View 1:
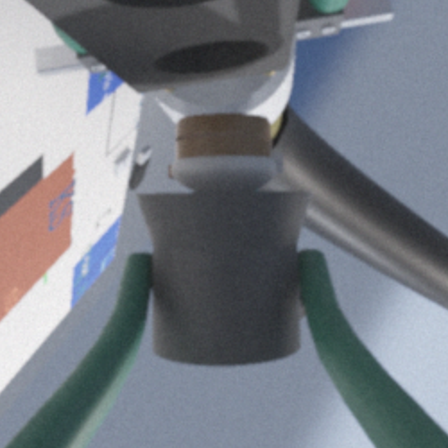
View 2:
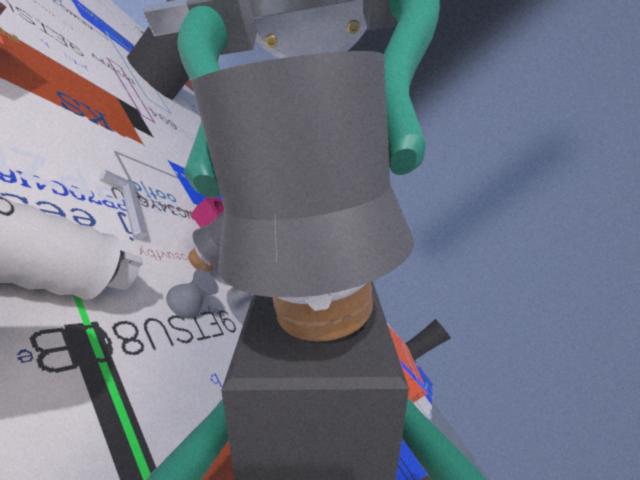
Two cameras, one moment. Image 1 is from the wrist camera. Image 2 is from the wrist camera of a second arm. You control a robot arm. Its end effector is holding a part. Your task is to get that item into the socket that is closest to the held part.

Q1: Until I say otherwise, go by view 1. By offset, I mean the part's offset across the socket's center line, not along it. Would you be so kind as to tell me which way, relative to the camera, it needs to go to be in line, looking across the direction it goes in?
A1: Toward the camera
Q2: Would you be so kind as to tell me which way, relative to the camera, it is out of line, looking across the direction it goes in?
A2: Away from the camera
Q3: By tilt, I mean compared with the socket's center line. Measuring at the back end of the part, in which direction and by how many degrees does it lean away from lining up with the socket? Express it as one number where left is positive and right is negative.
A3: +8°
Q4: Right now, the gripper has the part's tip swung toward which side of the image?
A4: Right
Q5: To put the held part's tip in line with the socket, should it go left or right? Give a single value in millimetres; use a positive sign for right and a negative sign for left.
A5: -0.5
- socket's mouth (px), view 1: (211,58)
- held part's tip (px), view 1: (223,119)
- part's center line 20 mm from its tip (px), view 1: (224,207)
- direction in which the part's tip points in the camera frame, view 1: [-0.02, -0.98, 0.19]
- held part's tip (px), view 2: (324,310)
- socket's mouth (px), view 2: (324,314)
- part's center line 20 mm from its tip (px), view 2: (312,229)
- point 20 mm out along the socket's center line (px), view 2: (324,249)
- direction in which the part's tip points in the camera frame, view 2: [0.13, 0.92, 0.38]
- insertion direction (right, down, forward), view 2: [0.00, 0.93, 0.38]
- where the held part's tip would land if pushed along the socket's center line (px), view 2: (324,349)
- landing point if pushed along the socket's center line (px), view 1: (216,73)
